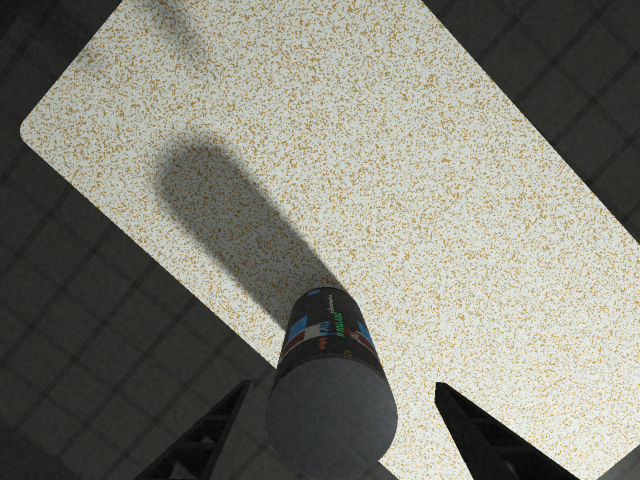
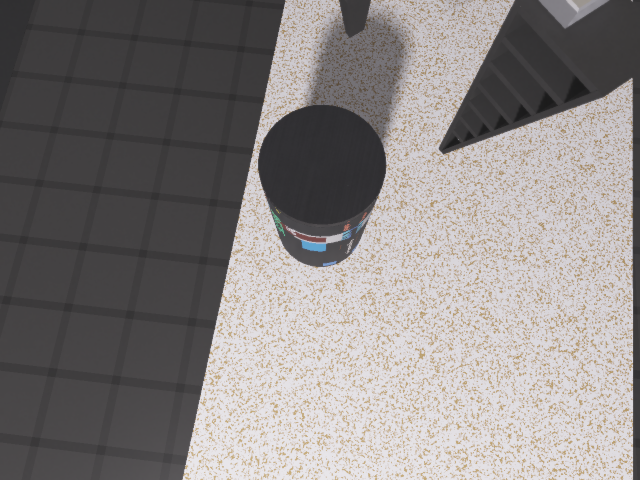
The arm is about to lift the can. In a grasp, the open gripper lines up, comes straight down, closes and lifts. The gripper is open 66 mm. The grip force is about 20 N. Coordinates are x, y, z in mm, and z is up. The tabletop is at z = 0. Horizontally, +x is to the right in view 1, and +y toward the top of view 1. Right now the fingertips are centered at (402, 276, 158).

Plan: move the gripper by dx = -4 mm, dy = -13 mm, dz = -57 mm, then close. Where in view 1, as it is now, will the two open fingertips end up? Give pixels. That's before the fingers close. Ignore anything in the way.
(269, 347) and (387, 348)

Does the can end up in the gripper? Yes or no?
No
